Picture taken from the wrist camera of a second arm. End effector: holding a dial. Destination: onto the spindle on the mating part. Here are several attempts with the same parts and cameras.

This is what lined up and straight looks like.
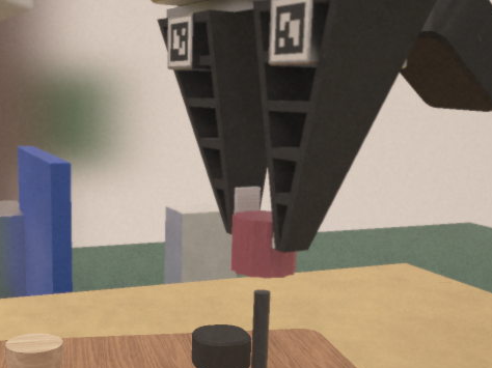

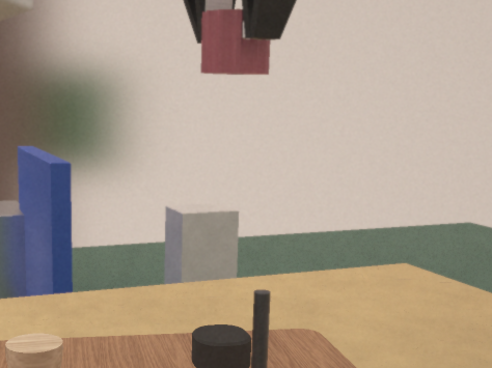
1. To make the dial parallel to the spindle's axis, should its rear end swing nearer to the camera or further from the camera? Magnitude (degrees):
0.0 deg
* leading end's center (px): (234, 73)
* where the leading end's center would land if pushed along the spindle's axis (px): (227, 290)
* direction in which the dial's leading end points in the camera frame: [-0.02, 0.98, 0.19]
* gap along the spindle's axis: 67.6 mm

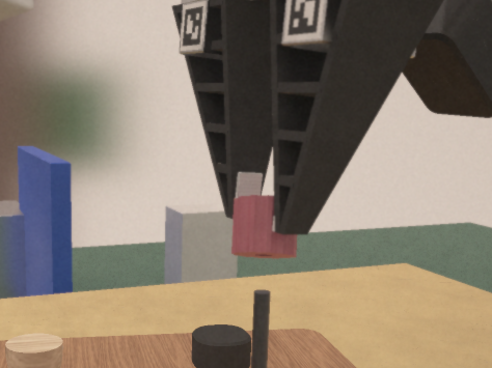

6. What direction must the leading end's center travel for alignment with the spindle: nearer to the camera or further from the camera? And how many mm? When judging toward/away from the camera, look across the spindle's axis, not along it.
0.0 mm

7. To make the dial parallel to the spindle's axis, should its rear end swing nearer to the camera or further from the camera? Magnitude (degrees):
18.2 deg nearer
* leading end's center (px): (263, 255)
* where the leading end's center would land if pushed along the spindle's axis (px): (262, 291)
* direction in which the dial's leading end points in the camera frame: [-0.06, 0.99, -0.12]
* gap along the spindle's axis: 11.9 mm

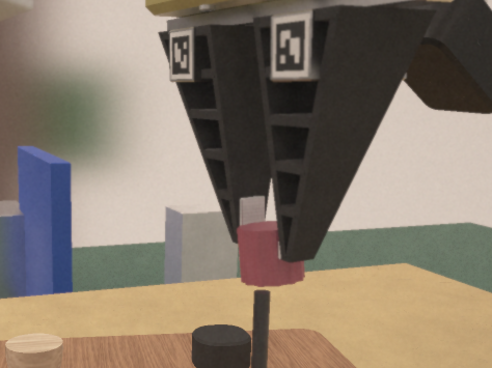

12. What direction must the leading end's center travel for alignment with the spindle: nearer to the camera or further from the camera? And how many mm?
2.4 mm nearer

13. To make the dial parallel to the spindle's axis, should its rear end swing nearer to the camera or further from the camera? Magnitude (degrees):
1.6 deg nearer
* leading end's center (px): (272, 279)
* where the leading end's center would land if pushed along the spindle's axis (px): (272, 290)
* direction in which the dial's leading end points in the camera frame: [0.08, 0.98, 0.15]
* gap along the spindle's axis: 3.6 mm

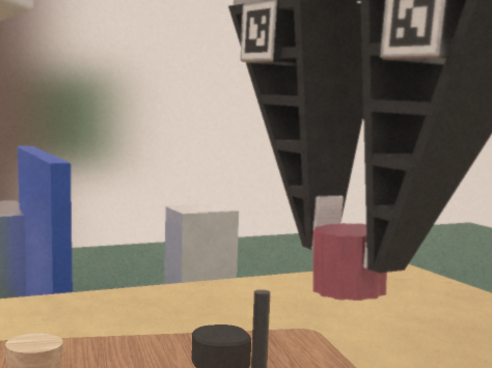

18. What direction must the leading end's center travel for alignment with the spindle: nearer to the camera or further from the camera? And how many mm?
20.9 mm further

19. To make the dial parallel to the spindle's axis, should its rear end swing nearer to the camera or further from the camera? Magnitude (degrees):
0.1 deg nearer
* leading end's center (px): (349, 290)
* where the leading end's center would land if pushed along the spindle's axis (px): (347, 317)
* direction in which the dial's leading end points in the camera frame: [0.02, 0.98, 0.19]
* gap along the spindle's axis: 8.0 mm

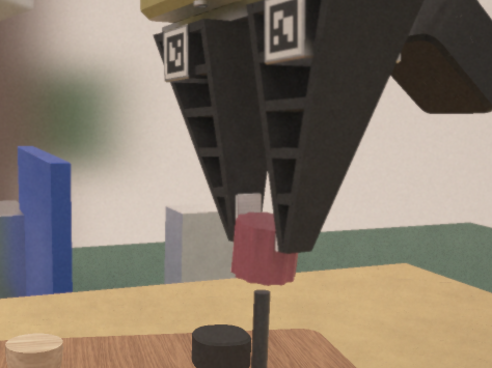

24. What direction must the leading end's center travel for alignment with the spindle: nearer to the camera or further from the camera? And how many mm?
0.0 mm

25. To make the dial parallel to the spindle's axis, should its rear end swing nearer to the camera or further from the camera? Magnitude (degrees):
5.8 deg further
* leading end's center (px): (263, 273)
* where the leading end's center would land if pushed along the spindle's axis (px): (262, 291)
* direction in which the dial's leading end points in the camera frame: [-0.08, 0.95, 0.30]
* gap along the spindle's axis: 5.9 mm

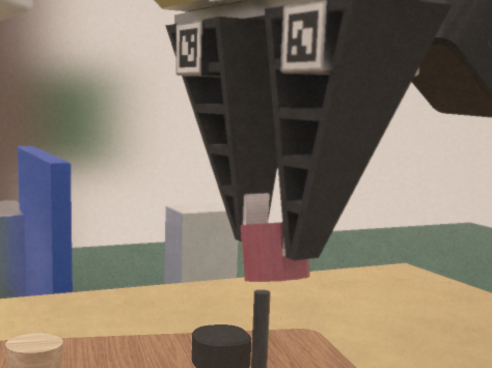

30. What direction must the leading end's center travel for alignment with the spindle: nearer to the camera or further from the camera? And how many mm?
2.9 mm further

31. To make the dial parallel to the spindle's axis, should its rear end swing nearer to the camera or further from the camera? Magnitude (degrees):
10.0 deg nearer
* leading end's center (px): (277, 278)
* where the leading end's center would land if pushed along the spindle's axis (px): (276, 295)
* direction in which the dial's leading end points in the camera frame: [0.07, 1.00, 0.01]
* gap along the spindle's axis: 5.4 mm

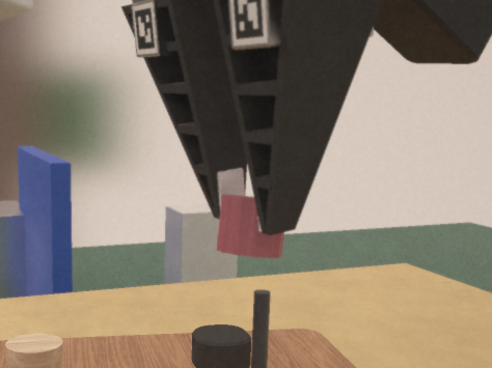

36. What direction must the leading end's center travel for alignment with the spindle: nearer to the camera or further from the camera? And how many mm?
3.0 mm further

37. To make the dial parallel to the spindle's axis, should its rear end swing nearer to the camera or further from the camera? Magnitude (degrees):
7.2 deg nearer
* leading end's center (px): (248, 253)
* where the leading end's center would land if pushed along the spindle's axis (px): (247, 293)
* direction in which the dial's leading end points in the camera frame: [-0.10, 0.99, 0.08]
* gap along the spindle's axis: 13.0 mm
